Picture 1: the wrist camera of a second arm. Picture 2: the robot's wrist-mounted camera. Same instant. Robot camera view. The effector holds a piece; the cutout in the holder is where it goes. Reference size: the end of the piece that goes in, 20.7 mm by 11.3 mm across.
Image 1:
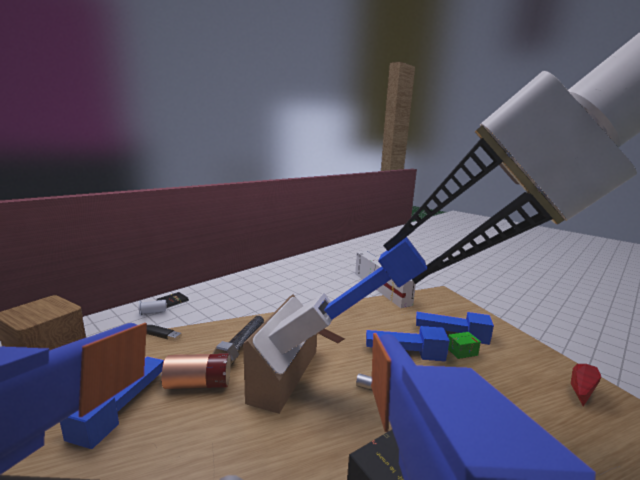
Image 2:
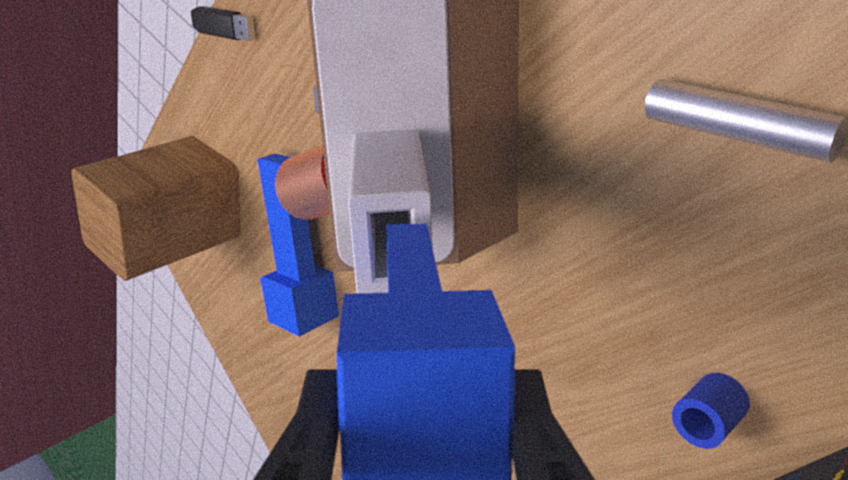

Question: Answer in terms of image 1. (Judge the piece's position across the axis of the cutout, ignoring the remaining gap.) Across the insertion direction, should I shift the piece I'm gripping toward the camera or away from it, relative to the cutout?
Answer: I should shift it away from the camera.
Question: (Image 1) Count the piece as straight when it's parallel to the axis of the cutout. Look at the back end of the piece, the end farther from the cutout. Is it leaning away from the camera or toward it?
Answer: Away
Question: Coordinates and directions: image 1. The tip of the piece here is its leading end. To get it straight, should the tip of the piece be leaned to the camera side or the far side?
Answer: Lean it 8° to the far side.
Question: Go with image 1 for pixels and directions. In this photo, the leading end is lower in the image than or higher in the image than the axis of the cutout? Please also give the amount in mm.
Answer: lower, 4.4 mm
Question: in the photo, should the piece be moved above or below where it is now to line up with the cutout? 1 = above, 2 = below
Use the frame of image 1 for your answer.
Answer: 1
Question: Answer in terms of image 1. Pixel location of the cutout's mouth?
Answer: (326, 308)
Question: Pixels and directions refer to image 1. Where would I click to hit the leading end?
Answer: (330, 311)
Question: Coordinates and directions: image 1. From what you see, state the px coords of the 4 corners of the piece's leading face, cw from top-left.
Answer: (329, 303), (335, 312), (331, 319), (324, 310)
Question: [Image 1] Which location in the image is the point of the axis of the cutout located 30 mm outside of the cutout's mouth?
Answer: (350, 292)
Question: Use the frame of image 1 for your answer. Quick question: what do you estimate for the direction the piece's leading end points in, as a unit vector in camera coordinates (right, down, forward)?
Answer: [-0.77, 0.58, 0.26]
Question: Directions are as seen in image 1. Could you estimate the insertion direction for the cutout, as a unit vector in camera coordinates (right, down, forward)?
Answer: [-0.73, 0.55, 0.40]
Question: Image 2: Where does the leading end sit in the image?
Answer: (407, 258)
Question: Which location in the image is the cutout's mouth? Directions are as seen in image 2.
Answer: (392, 246)
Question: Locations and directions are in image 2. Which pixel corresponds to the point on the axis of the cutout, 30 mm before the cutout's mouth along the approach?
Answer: (395, 296)
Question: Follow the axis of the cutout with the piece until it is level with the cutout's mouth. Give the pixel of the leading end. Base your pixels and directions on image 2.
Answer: (406, 254)
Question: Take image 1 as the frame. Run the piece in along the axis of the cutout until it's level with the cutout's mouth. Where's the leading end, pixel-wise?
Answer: (327, 313)
